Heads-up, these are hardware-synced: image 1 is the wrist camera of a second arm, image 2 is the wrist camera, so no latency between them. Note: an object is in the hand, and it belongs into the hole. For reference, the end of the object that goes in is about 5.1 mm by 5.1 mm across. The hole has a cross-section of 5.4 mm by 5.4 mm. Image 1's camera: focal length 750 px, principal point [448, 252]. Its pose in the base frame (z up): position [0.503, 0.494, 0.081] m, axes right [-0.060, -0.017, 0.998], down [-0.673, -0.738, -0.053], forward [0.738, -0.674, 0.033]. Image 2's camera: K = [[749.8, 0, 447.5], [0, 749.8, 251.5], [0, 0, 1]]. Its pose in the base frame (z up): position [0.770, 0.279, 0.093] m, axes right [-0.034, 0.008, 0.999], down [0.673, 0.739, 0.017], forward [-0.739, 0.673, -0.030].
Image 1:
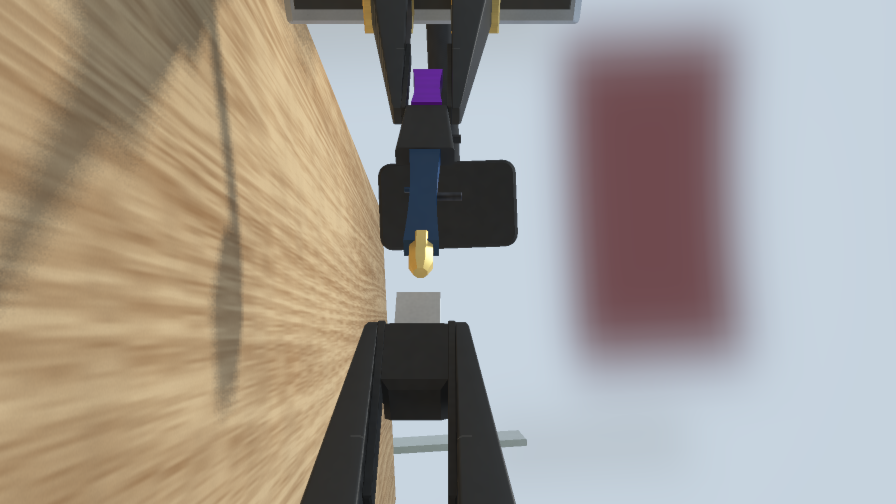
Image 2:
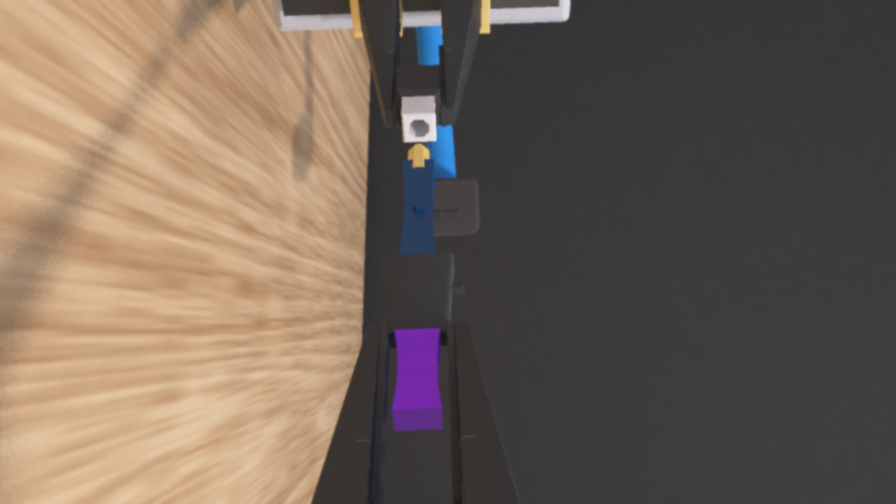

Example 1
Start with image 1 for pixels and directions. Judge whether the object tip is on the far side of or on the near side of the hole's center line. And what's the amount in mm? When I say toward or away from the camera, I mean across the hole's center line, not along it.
0.0 mm
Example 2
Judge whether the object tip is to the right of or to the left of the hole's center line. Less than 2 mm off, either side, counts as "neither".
neither
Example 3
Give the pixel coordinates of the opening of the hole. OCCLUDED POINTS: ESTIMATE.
[419, 305]
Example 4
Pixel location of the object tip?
[420, 273]
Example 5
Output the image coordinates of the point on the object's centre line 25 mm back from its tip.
[423, 198]
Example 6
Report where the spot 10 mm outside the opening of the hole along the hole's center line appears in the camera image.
[420, 270]
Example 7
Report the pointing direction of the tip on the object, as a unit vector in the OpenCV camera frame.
[0.00, 0.67, -0.74]
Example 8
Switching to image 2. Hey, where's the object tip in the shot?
[418, 149]
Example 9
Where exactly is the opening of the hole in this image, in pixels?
[419, 128]
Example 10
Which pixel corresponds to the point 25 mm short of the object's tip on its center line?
[418, 212]
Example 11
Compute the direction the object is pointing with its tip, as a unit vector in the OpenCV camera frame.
[-0.03, -0.67, 0.74]
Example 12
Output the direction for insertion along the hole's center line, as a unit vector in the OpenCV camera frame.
[-0.03, -0.67, 0.74]
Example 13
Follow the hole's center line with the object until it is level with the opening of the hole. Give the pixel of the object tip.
[419, 128]
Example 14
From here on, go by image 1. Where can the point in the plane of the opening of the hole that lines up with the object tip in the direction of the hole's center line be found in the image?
[419, 305]
